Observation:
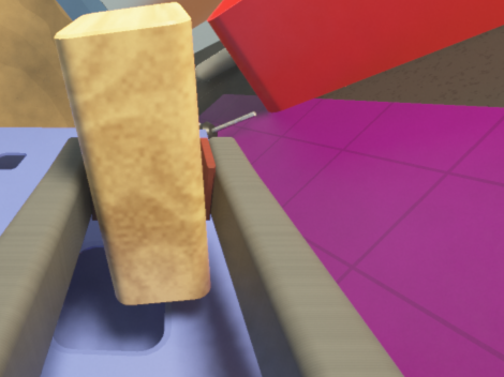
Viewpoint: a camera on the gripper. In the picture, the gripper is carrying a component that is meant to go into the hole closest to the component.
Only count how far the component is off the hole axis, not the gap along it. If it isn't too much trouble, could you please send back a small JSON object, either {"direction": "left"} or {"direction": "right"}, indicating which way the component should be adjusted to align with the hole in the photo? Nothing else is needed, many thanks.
{"direction": "left"}

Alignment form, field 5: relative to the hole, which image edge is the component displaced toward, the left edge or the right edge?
Right edge

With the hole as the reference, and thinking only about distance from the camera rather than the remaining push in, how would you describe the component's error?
Further from the camera than the target

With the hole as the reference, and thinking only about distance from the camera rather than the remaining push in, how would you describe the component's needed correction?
Closer to the camera

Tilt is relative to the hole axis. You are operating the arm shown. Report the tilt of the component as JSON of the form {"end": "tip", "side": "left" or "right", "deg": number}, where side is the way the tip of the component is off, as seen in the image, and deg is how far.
{"end": "tip", "side": "right", "deg": 7}

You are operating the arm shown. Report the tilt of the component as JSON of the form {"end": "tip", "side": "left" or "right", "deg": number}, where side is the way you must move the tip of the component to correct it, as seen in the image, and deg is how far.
{"end": "tip", "side": "left", "deg": 7}

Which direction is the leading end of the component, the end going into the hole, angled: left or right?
right

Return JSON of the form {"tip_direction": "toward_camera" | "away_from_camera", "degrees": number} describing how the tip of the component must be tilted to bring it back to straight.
{"tip_direction": "toward_camera", "degrees": 2}

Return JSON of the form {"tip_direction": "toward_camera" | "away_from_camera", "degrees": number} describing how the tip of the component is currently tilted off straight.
{"tip_direction": "away_from_camera", "degrees": 2}

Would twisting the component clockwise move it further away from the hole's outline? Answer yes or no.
No
